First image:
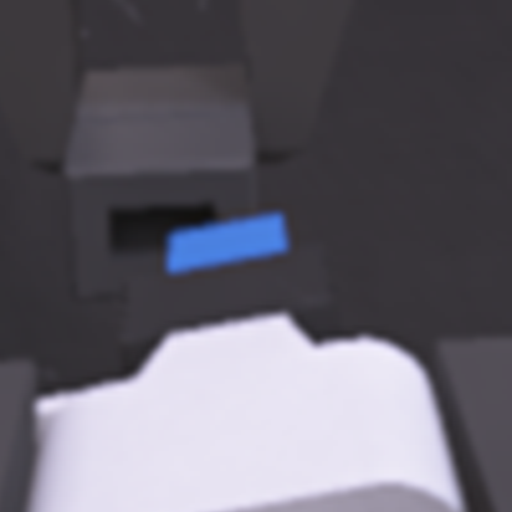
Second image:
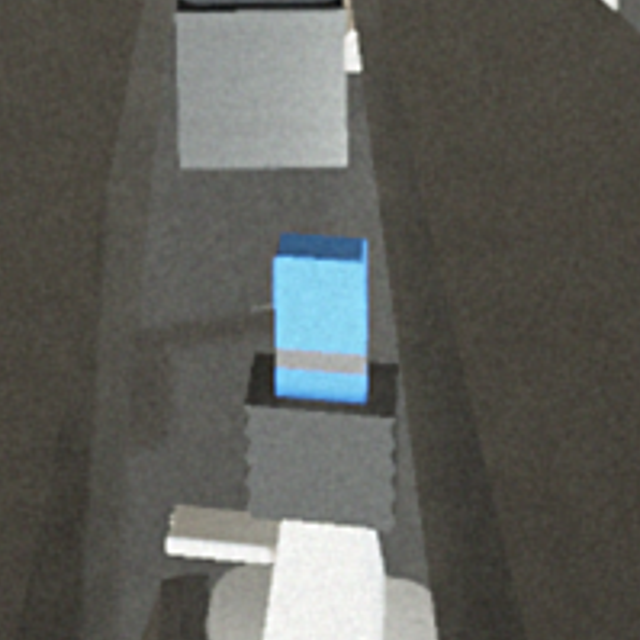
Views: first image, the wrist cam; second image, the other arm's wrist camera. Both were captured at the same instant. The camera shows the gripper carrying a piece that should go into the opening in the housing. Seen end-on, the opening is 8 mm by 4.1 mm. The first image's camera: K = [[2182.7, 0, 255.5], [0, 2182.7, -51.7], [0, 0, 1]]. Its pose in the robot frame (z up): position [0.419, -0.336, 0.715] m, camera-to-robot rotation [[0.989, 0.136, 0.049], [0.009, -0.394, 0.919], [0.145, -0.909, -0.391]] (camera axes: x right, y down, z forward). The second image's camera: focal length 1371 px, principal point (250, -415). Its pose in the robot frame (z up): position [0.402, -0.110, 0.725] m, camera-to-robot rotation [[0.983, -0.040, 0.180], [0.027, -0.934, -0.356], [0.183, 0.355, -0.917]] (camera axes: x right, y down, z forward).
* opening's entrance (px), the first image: (162, 232)
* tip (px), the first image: (230, 249)
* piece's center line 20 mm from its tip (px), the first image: (235, 350)
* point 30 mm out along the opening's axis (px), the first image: (154, 381)
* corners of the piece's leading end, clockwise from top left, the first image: (171, 233), (280, 213), (289, 264), (181, 284)
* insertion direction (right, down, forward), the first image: [-0.03, -0.17, 0.99]
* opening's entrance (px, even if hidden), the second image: (262, 139)
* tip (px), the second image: (321, 247)
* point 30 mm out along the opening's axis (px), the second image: (267, 453)
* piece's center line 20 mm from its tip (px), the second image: (323, 457)
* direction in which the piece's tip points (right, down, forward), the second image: [-0.02, -0.99, -0.13]
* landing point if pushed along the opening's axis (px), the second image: (320, 147)
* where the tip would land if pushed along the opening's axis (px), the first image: (228, 210)
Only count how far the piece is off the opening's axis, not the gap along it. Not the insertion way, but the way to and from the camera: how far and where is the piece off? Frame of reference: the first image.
1.7 mm too close to the camera
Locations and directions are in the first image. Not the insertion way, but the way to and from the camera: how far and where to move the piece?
1.7 mm farther from the camera
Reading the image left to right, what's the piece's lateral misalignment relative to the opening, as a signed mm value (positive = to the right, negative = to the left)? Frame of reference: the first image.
+4.8 mm
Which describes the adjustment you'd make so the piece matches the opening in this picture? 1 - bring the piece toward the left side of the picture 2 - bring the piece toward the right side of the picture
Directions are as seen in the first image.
1
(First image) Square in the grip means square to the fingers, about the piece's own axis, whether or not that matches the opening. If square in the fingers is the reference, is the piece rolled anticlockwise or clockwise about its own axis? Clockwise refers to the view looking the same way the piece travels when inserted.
anticlockwise
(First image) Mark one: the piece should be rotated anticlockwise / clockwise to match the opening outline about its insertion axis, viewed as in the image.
clockwise
